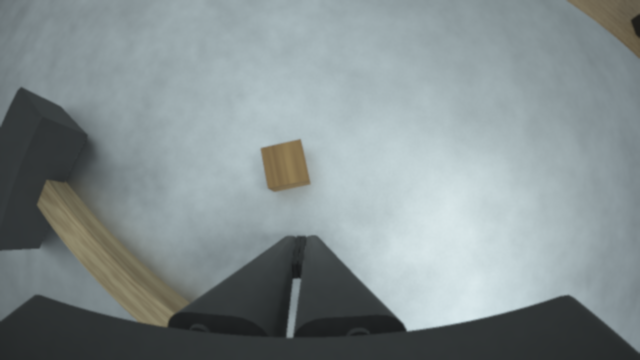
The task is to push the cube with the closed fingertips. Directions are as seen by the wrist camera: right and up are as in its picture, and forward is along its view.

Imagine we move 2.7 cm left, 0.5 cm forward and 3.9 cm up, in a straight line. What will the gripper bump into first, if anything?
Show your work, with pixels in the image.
Path of the gripper's tip: (301, 241) to (250, 165)
Height above the table: 1.5 cm to 1.5 cm
After 2.8 cm, a finger hits the cube at (269, 189).
Answer: The cube

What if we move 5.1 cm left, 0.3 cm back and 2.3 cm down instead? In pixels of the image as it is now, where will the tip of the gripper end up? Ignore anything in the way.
(207, 281)

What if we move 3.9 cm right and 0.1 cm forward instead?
(377, 240)

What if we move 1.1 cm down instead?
(302, 262)

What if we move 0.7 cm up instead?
(301, 228)

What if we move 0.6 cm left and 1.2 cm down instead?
(291, 264)

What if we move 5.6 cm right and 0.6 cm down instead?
(409, 251)
